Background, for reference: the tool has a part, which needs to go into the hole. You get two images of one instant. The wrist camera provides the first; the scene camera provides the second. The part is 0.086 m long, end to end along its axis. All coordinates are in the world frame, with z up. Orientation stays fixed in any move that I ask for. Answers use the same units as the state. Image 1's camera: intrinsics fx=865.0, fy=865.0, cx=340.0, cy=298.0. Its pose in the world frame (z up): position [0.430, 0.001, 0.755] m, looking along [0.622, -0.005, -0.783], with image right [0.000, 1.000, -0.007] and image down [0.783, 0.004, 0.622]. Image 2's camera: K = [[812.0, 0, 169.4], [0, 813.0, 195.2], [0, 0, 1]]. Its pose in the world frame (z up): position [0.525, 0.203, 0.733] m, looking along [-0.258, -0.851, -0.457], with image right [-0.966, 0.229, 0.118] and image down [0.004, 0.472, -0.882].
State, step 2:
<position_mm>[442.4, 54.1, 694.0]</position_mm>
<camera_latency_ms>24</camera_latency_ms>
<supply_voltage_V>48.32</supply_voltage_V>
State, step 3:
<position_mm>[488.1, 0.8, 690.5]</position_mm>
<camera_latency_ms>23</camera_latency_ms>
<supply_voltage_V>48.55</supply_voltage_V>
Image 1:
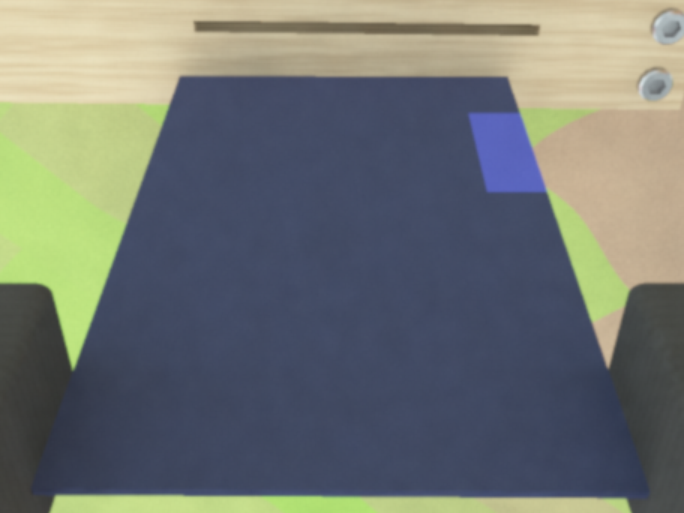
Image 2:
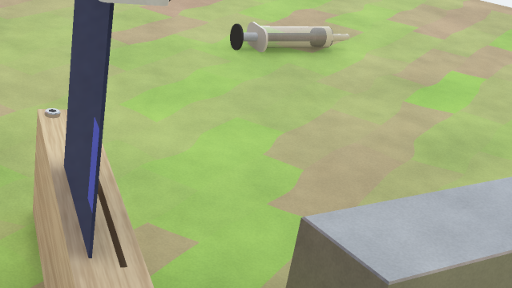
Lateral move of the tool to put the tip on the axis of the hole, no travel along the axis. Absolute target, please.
[479.7, 4.5, 690.5]
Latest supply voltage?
48.55 V
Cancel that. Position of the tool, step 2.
[442.4, 54.1, 694.0]
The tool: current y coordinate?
0.8
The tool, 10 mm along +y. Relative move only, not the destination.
[0.0, 10.0, 0.0]
